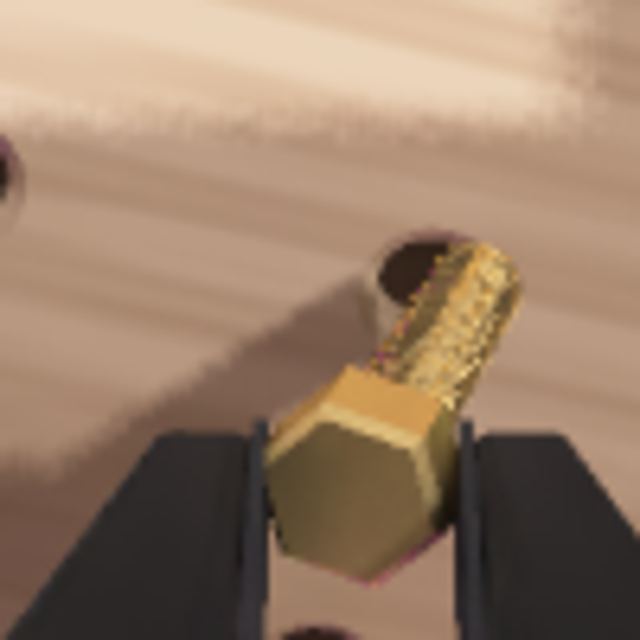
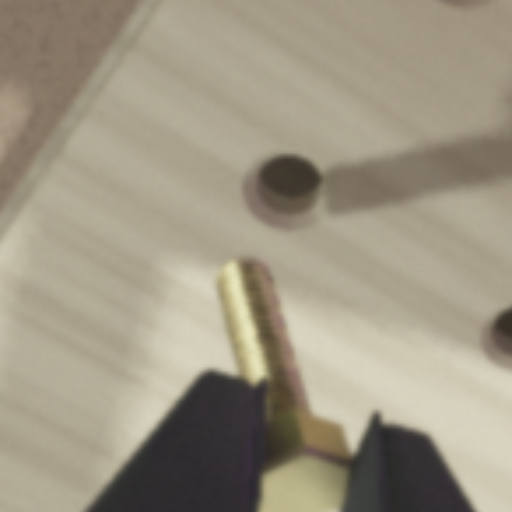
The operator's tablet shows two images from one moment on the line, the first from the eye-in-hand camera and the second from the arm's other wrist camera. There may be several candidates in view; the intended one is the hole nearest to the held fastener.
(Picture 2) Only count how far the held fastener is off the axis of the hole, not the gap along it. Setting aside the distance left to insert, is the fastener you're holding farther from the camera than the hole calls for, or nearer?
Farther

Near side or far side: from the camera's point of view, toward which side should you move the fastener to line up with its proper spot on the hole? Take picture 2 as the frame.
Near side

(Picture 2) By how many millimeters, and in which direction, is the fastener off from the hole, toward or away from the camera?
5.2 mm away from the camera

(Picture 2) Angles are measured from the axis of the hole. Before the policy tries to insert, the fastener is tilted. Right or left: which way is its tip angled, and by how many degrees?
Left, 15 degrees

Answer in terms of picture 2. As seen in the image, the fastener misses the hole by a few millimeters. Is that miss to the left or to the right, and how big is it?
To the left, 3.5 mm

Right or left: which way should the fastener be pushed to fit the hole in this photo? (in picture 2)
It should be pushed to the right.

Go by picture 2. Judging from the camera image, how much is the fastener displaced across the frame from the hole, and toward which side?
3.5 mm toward the left

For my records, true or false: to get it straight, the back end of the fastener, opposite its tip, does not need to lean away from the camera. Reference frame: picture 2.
True

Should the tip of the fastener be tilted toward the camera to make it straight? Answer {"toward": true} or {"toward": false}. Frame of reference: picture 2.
{"toward": false}

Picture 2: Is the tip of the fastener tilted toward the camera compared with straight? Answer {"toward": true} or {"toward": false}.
{"toward": true}
